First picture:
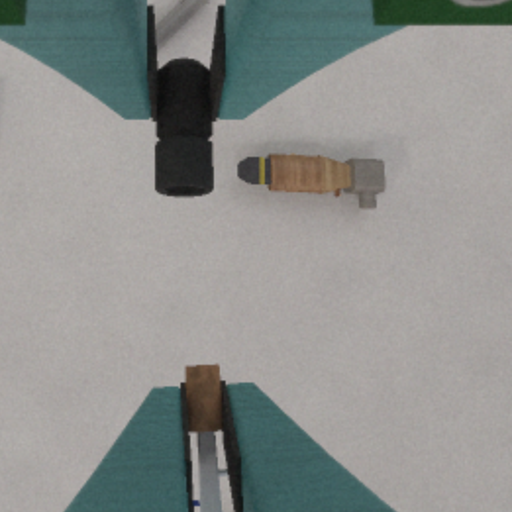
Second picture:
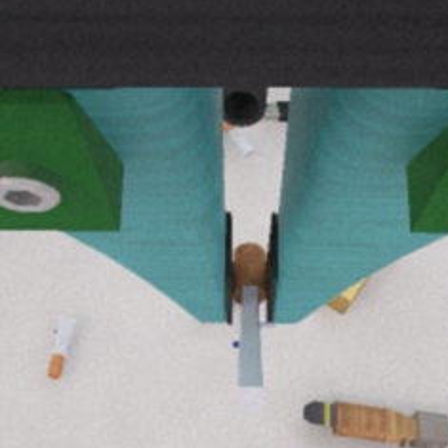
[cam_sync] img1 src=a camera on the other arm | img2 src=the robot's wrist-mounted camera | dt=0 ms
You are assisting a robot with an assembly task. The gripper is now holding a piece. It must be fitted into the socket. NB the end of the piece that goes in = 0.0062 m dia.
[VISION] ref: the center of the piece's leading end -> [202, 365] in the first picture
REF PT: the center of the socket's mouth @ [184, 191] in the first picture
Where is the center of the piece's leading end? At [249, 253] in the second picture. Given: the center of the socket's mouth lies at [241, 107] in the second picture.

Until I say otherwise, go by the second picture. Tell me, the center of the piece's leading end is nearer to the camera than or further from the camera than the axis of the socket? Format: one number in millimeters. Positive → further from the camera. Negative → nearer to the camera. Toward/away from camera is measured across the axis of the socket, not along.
12.3
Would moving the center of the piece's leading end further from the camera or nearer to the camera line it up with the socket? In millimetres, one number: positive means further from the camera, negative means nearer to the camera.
-12.3
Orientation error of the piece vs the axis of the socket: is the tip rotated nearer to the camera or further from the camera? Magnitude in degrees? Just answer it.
Nearer, 0.2°
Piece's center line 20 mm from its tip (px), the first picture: [209, 492]
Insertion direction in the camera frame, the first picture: [0.00, -0.93, 0.36]
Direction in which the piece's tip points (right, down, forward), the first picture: [-0.05, -0.93, 0.36]
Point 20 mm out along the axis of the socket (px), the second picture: [235, 172]
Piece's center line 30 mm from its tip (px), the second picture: [249, 386]
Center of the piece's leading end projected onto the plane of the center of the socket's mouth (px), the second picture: [255, 157]
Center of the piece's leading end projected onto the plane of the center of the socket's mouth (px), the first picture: [200, 205]
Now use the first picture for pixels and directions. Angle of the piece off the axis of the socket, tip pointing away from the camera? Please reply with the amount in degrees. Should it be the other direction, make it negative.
-0.4
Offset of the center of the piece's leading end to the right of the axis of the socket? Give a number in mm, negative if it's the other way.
2.9
